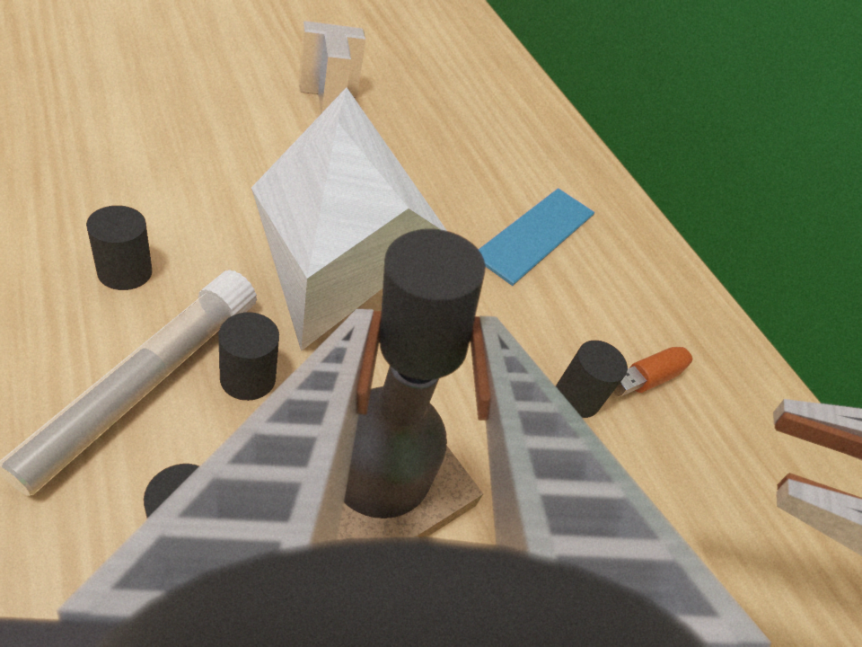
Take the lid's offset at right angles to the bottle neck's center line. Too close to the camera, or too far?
Too close.
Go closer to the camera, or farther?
Farther.
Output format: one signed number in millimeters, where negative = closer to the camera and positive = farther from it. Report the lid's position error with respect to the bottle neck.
-14.3
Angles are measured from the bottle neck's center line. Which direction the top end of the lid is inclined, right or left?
It is inclined to the left.
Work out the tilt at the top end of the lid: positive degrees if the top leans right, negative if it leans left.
-7.1°
